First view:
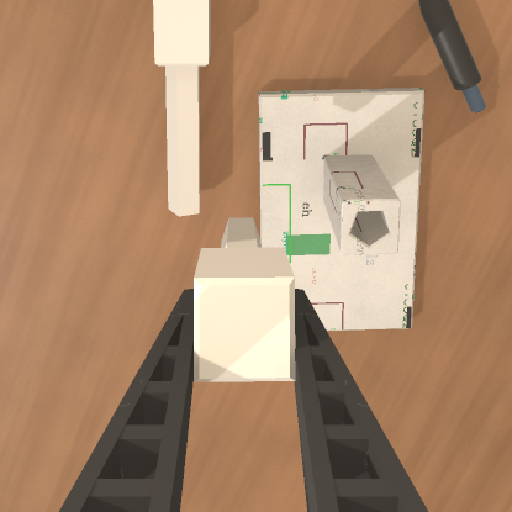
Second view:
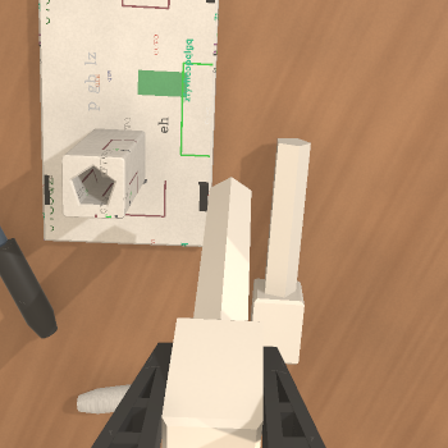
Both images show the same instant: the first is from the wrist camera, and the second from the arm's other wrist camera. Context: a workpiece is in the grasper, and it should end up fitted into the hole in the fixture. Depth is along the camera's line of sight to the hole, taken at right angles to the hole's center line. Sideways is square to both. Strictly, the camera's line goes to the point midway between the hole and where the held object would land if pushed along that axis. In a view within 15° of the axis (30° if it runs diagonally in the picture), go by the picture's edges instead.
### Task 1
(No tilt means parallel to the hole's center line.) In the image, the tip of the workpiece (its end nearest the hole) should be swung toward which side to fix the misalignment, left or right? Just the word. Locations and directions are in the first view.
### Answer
right
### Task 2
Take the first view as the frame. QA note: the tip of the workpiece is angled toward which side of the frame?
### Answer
Left
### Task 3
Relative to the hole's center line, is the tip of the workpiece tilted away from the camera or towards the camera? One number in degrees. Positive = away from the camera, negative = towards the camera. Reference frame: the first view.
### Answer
16.9
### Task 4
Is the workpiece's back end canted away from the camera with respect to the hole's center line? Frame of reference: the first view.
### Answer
no
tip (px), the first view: (241, 234)
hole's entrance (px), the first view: (370, 227)
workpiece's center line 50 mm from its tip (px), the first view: (242, 283)
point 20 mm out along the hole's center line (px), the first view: (387, 264)
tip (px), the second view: (230, 194)
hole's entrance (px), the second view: (92, 187)
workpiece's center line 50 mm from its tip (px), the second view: (219, 331)
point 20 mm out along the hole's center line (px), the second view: (73, 212)
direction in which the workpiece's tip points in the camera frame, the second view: [-0.02, -0.49, 0.87]
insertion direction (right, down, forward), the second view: [-0.03, -0.21, 0.98]
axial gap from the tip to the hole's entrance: 1.6 mm
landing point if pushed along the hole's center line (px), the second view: (230, 193)
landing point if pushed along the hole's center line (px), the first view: (240, 231)
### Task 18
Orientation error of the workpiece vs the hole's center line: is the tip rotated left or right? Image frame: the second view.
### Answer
left
